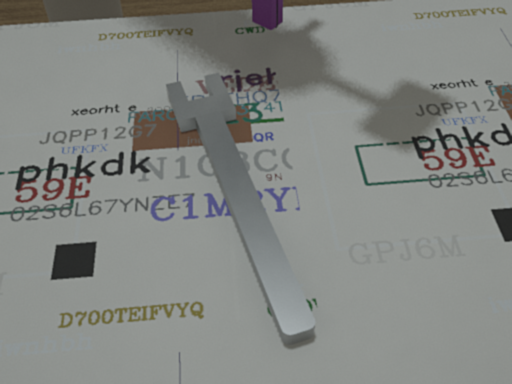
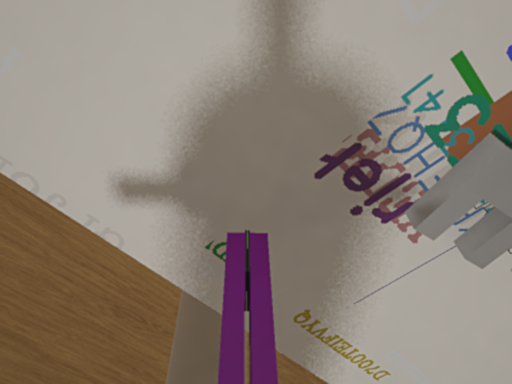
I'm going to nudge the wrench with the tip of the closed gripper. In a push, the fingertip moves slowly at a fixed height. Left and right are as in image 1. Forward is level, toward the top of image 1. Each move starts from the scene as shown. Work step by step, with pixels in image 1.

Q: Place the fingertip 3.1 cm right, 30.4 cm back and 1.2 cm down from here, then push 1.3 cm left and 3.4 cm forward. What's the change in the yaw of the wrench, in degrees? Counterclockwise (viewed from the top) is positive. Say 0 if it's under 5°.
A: Center of mass: [232, 176]
Path: [334, 382] to [305, 322]
Looking along the push, its line passes 0.1 cm right of the center of mass.
That leaves almost no lever to turn it.
Answer: 0

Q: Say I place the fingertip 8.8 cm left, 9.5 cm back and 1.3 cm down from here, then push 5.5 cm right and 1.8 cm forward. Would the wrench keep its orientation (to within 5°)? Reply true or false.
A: Center of mass: [232, 176]
Path: [150, 114] to [225, 97]
Looking along the push, its line passes 8.1 cm left of the center of mass.
Pushing on the left turns it clockwise.
Answer: false
